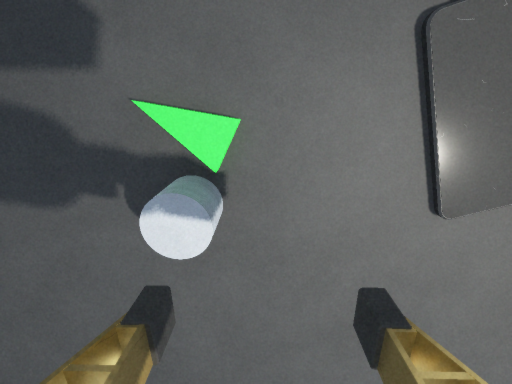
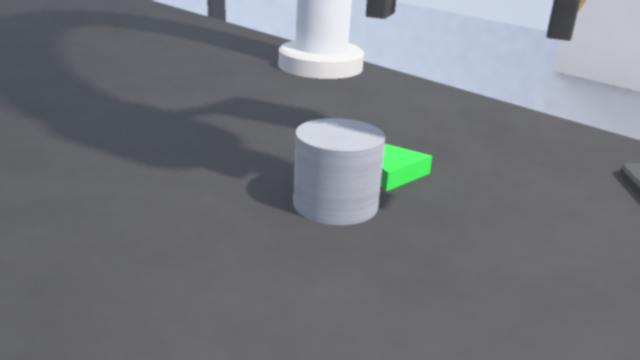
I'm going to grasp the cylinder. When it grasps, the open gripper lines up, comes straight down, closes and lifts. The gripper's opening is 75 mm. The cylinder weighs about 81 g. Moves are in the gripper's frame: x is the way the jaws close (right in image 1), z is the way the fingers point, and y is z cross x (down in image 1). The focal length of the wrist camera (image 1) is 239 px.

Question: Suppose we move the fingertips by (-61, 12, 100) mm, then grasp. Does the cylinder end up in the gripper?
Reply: Yes.

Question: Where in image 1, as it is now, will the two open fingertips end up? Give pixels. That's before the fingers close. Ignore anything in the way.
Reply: (145, 223) and (235, 224)

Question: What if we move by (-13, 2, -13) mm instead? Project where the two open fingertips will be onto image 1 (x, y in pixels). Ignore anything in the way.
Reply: (128, 335) and (332, 338)

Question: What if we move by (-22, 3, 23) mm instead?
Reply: (148, 273) and (294, 275)

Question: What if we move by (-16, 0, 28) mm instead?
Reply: (161, 264) and (304, 265)

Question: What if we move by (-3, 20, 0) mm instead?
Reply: (172, 341) and (342, 343)

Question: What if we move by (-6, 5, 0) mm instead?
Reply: (160, 314) and (338, 317)

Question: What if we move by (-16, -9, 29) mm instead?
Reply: (161, 248) and (305, 249)

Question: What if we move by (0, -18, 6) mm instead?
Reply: (173, 259) and (355, 260)

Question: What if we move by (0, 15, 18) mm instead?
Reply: (189, 300) and (338, 302)
